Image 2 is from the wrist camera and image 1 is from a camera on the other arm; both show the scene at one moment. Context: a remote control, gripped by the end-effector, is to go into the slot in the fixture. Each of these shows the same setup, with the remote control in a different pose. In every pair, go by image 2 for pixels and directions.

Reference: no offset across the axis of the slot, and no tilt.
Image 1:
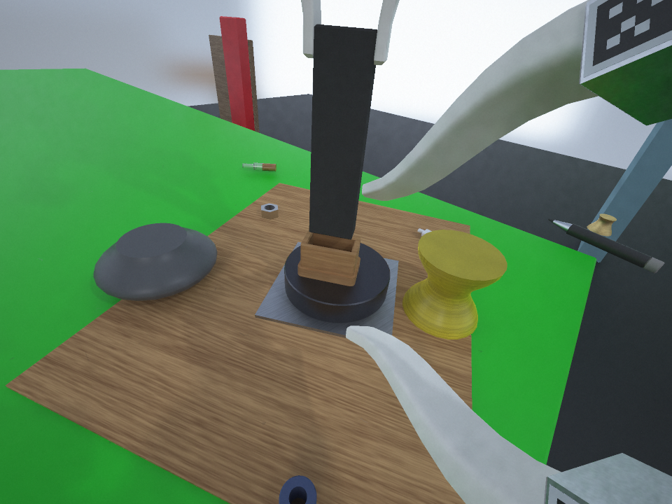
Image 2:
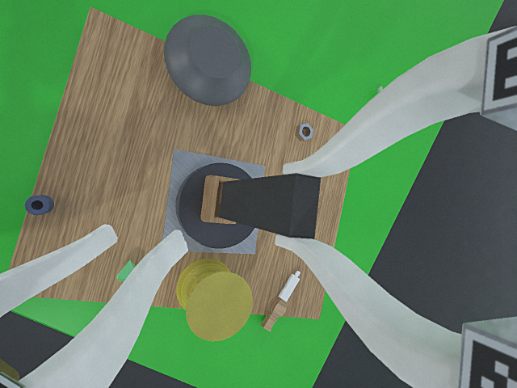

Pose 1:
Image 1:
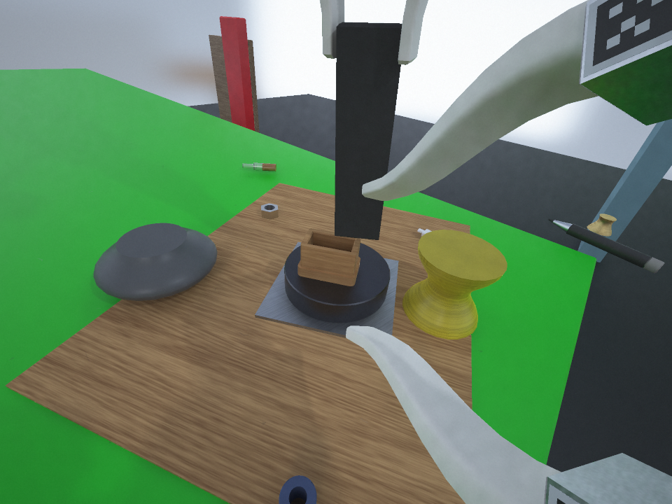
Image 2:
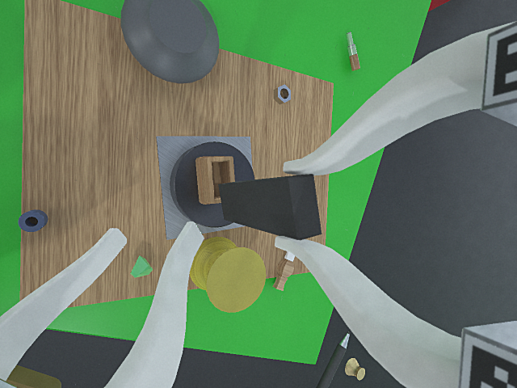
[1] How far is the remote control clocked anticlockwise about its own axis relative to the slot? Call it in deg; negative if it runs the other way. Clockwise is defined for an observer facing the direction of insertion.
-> 4

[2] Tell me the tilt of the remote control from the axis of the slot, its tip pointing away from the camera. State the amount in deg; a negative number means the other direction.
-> 5

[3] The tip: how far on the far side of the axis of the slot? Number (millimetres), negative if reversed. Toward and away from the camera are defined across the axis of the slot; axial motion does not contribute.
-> 3.5

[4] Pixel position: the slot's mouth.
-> (222, 179)

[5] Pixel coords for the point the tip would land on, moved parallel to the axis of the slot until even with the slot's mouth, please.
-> (224, 199)

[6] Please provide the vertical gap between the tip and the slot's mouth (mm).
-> 11.3
